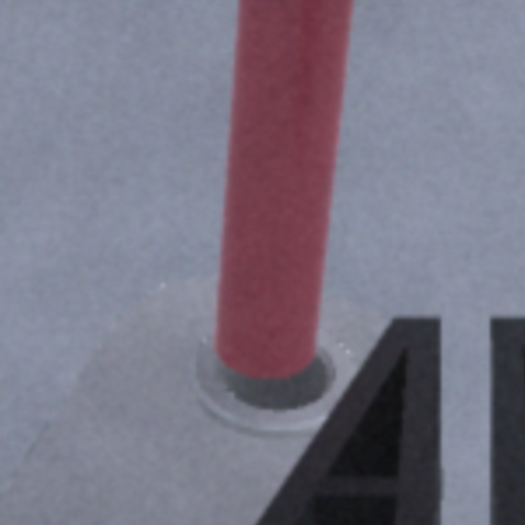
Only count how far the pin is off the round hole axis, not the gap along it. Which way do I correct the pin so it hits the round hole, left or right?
right

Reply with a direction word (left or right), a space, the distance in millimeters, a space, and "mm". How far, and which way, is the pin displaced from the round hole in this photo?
left 1.0 mm

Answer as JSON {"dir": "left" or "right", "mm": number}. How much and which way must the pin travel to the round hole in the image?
{"dir": "right", "mm": 1.0}
